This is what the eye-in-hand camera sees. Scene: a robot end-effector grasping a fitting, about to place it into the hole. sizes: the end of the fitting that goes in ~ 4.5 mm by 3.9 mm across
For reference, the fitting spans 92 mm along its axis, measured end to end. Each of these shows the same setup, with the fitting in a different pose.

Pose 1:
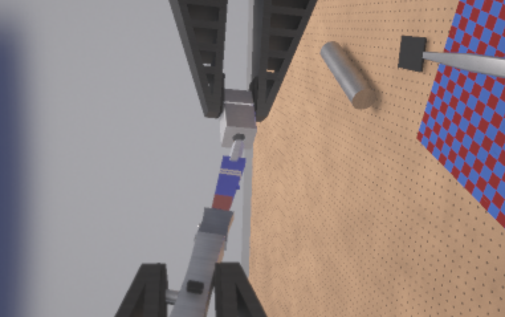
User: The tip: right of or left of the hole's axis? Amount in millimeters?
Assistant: 0.3 mm left
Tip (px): (238, 144)
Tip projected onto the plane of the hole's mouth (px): (237, 134)
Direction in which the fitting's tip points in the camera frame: [0.22, -0.47, 0.86]

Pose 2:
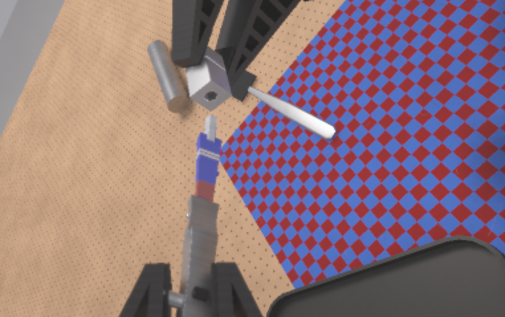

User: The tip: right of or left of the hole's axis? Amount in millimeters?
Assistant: 1.6 mm left
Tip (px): (211, 119)
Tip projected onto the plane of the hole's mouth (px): (207, 99)
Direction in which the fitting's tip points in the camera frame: [0.09, -0.60, 0.80]

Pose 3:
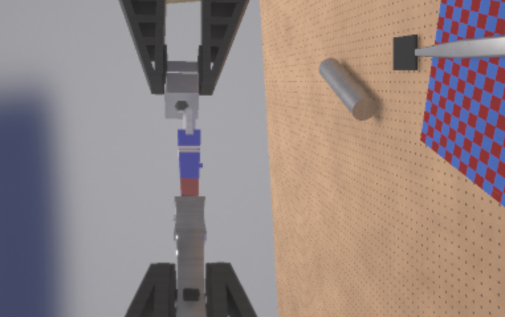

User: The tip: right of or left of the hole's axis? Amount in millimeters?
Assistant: 2.7 mm right
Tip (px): (188, 112)
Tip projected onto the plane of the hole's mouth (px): (188, 111)
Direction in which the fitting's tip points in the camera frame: [-0.01, -0.63, 0.77]

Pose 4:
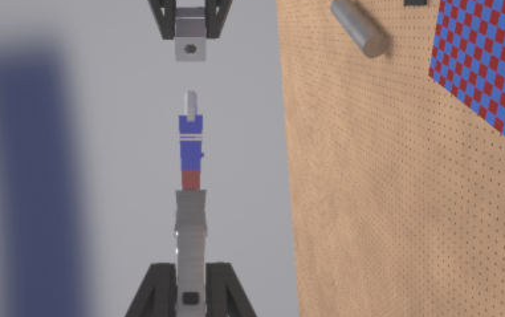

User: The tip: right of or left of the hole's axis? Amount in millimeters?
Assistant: 0.0 mm
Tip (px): (190, 94)
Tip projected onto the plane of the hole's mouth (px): (190, 49)
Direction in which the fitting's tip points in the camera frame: [0.00, -0.72, 0.70]

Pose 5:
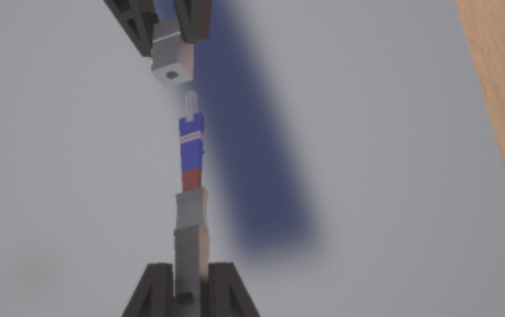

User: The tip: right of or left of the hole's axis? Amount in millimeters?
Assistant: 7.3 mm right
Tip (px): (191, 94)
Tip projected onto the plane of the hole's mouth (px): (191, 69)
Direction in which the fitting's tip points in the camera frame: [0.00, -0.72, 0.70]

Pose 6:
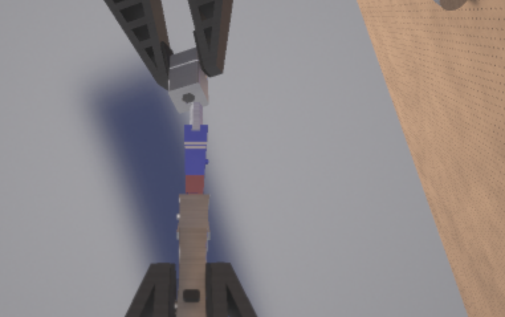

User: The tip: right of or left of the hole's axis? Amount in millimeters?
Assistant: 2.9 mm right
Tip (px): (196, 106)
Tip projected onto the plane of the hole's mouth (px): (196, 97)
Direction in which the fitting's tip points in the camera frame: [0.02, -0.66, 0.75]

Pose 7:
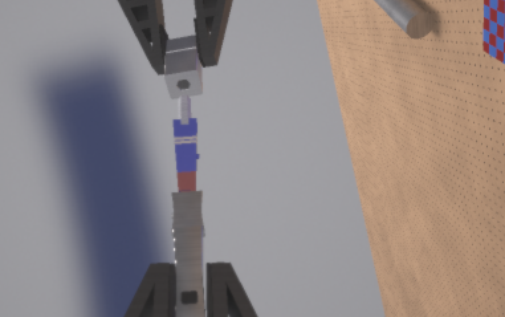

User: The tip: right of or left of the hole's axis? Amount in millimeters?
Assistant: 0.3 mm right
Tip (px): (184, 99)
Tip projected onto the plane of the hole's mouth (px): (184, 87)
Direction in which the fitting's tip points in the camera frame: [-0.03, -0.70, 0.72]

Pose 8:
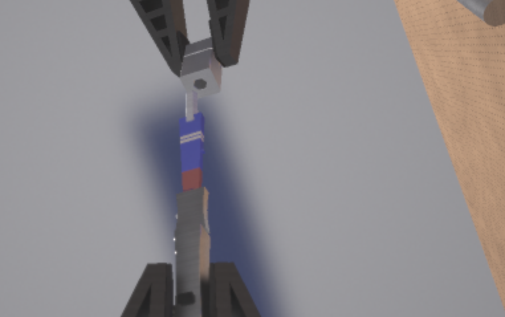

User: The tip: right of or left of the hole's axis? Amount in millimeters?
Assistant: 2.6 mm left
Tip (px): (191, 94)
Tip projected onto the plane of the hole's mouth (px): (194, 78)
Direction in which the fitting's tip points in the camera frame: [0.00, -0.72, 0.70]
